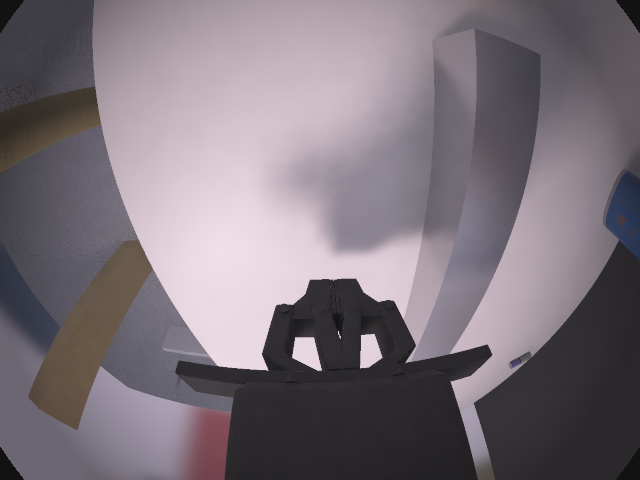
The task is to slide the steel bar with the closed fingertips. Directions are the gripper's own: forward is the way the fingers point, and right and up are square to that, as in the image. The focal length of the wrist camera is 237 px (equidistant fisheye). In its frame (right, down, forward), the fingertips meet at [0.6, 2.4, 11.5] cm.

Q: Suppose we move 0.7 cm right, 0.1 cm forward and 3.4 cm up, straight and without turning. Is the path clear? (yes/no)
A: yes

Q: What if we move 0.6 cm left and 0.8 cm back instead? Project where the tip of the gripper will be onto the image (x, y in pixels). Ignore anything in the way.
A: [322, 302]

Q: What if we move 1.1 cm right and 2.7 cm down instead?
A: [349, 320]

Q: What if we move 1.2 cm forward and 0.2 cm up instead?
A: [330, 269]

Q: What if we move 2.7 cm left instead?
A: [277, 290]
